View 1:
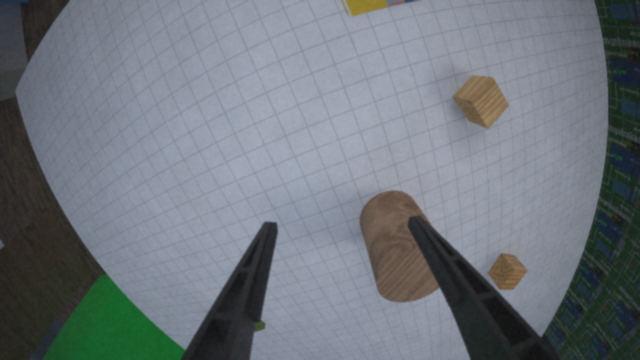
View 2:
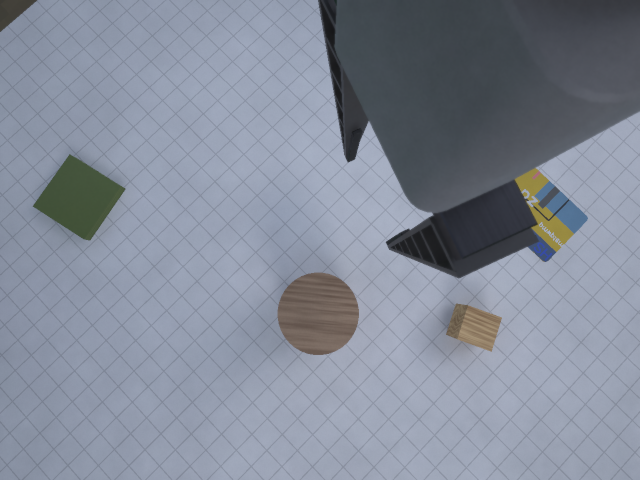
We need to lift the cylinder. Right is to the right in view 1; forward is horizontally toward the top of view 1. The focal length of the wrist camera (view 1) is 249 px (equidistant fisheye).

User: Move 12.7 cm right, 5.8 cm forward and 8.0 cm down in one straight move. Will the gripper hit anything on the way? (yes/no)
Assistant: yes

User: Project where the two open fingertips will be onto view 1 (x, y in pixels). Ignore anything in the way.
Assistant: (470, 87) and (518, 95)

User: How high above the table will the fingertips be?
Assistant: 1.2 cm
